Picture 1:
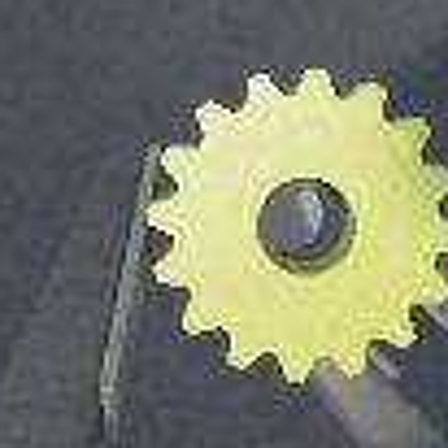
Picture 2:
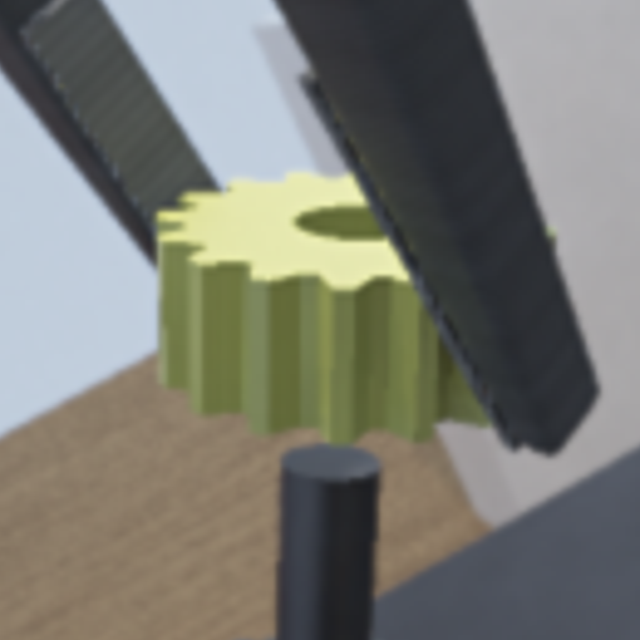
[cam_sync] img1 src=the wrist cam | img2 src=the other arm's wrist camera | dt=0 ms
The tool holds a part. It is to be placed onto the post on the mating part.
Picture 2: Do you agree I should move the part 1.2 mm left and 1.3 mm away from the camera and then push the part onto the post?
Not yet. Swing the part's rear end 5° away from the camera, pivoting on its leading end. Then make that move, and slide it straight on.
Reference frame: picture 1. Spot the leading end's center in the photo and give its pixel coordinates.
[301, 216]
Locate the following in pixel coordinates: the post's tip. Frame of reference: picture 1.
[283, 213]
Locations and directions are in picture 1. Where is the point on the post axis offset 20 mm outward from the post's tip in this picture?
[280, 216]
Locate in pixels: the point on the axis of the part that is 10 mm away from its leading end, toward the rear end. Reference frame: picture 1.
[306, 226]
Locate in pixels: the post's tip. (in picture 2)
[330, 461]
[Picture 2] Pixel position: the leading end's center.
[352, 364]
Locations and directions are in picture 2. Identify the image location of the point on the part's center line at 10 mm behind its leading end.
[355, 228]
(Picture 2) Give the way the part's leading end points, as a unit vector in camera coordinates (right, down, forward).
[-0.05, 0.92, 0.38]
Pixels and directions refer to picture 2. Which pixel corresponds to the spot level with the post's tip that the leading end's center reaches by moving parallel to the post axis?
[347, 468]
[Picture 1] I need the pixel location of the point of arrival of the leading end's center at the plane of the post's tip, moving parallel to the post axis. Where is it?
[301, 215]
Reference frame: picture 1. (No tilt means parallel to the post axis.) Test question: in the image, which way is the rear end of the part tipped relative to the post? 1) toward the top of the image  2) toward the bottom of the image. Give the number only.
2
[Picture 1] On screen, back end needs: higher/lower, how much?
Higher, 5°
